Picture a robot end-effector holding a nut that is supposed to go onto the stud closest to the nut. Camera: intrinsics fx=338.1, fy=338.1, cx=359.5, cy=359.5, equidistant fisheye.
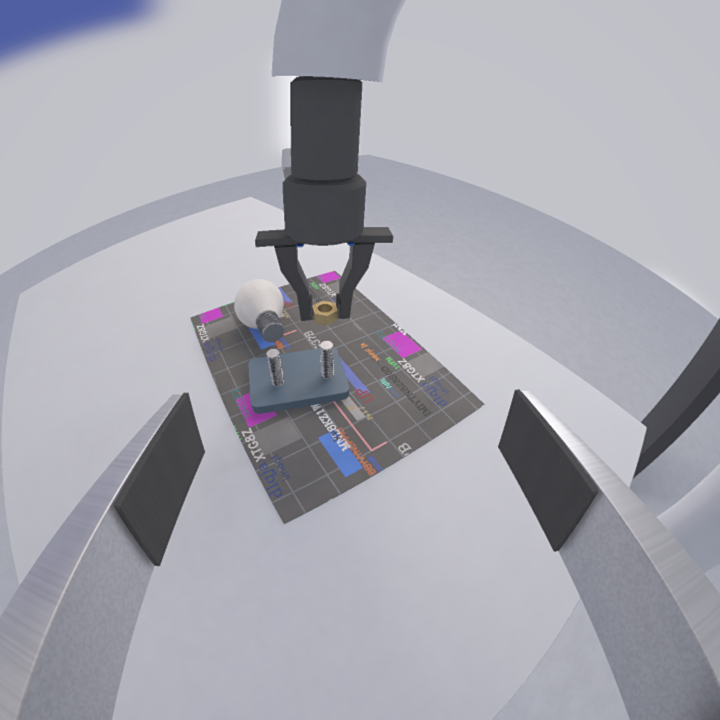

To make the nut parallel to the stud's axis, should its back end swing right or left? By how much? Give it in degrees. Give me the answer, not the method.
0.0°
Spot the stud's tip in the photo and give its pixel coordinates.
x=326, y=344
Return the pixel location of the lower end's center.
x=325, y=317
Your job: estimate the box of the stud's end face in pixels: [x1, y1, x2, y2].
[320, 340, 332, 349]
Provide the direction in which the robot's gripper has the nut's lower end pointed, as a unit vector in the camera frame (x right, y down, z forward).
[-0.05, 0.71, 0.70]
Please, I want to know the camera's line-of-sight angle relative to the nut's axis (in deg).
52.6
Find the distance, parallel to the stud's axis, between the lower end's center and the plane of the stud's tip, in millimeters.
30 mm
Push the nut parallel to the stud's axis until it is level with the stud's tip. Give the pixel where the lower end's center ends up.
x=325, y=344
